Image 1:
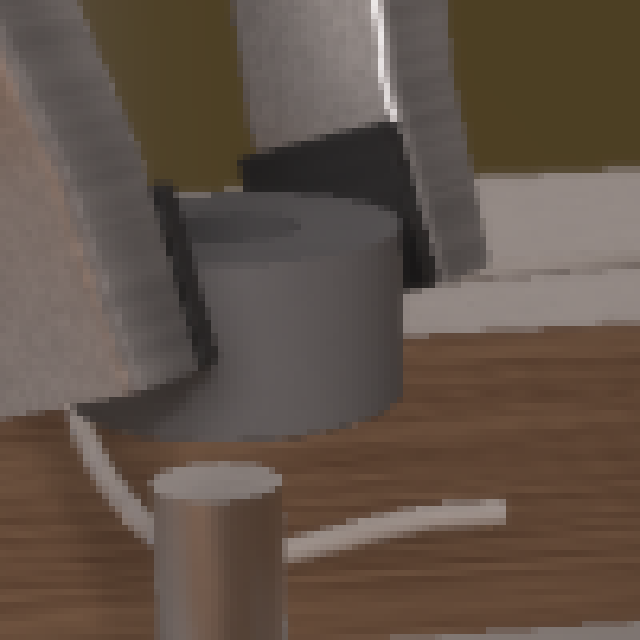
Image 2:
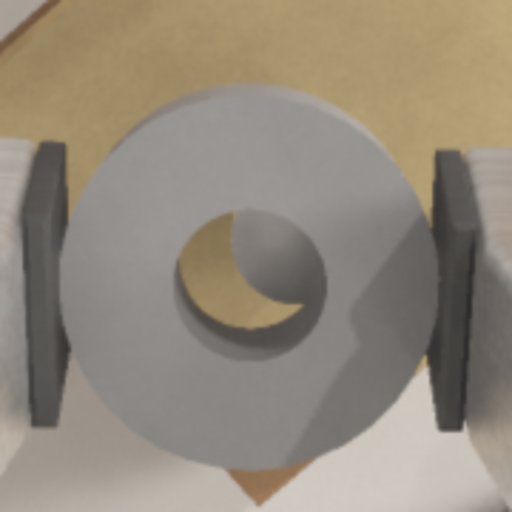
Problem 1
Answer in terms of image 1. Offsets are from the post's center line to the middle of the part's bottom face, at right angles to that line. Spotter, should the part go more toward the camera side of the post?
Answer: Yes
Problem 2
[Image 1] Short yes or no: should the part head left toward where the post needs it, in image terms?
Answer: Yes
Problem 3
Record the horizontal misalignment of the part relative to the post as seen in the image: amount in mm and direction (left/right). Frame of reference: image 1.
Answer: 2 mm right
